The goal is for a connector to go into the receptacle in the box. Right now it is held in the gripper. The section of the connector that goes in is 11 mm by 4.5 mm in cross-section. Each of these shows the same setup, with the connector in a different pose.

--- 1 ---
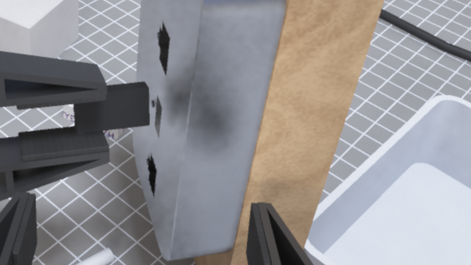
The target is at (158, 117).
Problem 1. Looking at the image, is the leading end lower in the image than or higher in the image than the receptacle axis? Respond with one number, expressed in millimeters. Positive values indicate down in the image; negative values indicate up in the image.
-4

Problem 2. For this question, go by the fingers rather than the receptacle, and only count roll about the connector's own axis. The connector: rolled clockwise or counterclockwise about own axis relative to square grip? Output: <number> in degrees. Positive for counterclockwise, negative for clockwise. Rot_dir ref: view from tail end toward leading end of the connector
0

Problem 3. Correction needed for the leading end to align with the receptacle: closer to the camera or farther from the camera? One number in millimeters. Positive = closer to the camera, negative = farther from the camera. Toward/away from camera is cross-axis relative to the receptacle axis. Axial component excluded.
-3

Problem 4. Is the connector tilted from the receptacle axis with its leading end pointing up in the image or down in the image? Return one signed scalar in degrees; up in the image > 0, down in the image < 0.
0
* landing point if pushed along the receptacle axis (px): (159, 102)

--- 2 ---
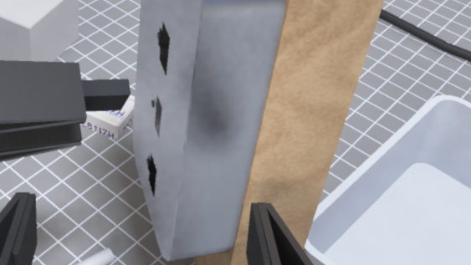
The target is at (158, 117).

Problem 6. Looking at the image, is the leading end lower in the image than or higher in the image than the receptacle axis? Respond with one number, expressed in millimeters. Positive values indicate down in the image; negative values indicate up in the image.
-7

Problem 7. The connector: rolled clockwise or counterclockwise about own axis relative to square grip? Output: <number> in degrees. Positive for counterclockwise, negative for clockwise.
0

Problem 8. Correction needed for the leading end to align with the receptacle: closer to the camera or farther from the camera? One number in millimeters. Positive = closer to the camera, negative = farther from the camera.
-5

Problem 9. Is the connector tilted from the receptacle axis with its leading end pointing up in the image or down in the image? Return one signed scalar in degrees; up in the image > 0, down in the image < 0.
-4
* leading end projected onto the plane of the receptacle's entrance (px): (159, 91)

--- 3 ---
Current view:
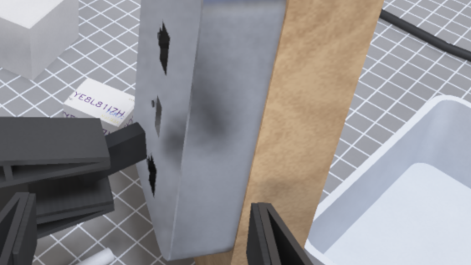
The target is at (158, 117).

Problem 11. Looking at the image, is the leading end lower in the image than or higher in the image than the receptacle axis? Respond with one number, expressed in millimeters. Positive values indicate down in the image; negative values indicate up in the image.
6

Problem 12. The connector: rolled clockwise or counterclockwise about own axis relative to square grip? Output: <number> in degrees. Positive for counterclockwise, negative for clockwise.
0

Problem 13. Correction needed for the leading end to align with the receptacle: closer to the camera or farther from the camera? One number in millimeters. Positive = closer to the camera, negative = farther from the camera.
6

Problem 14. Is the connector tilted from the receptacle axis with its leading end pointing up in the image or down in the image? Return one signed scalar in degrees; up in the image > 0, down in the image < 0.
16
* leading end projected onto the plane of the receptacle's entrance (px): (155, 138)

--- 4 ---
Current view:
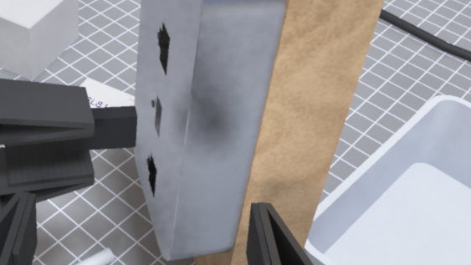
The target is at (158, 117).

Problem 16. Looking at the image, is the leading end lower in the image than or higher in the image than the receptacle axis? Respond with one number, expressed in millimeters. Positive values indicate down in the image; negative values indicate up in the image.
2

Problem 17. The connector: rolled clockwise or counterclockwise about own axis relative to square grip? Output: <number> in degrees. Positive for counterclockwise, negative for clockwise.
0

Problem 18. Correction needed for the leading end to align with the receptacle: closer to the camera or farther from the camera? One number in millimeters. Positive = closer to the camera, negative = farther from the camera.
-2

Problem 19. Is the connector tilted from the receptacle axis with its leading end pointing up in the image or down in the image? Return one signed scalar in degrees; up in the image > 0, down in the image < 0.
-3
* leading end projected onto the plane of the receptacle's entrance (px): (160, 123)

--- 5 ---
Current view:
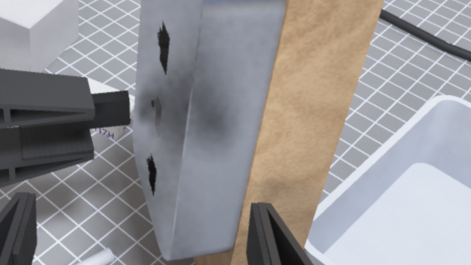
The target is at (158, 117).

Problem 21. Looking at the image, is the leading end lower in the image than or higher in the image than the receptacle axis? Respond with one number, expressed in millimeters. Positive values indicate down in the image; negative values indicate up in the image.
-4

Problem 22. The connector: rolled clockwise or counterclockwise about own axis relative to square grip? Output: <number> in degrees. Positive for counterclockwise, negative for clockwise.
0

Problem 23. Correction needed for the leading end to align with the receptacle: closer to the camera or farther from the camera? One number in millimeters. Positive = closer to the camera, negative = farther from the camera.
32

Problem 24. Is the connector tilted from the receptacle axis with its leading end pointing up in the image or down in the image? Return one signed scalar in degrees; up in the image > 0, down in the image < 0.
0
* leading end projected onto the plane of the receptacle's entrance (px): (135, 106)

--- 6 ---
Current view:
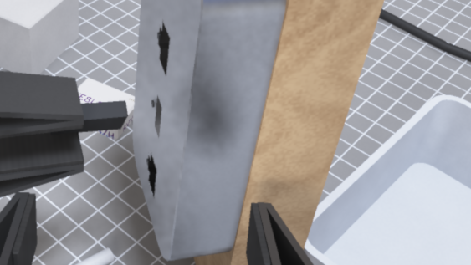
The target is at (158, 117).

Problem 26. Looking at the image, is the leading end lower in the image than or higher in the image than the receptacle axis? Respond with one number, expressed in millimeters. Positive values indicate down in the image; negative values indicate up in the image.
-2

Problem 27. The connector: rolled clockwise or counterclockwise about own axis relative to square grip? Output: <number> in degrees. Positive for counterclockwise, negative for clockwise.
-28

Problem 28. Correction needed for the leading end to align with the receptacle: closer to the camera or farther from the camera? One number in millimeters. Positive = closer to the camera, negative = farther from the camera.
1

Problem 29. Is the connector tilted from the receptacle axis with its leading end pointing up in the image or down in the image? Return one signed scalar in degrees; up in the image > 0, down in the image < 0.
-2
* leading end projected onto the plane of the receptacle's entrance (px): (156, 111)

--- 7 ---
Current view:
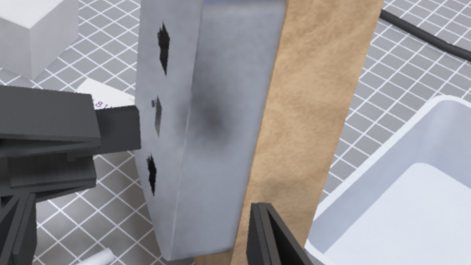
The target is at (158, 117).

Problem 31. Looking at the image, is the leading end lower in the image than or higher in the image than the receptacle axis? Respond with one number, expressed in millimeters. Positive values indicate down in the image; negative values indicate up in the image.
2

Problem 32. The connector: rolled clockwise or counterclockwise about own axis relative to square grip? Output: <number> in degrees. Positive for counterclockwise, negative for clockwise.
30

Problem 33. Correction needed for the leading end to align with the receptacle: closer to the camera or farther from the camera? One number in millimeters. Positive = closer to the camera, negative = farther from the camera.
-4

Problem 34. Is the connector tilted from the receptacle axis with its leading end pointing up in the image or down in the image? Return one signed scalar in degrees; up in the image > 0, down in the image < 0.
1
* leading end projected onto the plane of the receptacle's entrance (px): (162, 124)

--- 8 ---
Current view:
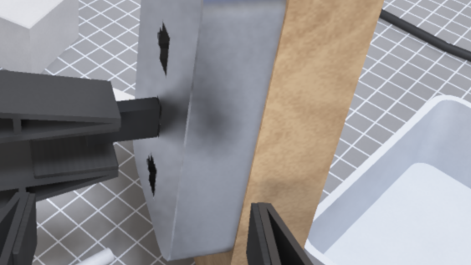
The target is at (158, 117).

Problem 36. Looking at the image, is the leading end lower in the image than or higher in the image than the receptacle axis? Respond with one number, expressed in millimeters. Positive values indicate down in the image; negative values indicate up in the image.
0

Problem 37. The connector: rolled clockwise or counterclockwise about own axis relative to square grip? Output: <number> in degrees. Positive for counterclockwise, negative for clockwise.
0

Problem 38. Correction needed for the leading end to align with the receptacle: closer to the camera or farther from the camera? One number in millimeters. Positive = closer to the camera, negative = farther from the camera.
0

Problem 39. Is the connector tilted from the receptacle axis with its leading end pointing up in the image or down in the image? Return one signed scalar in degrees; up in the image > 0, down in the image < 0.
0
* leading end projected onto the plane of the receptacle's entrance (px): (158, 117)
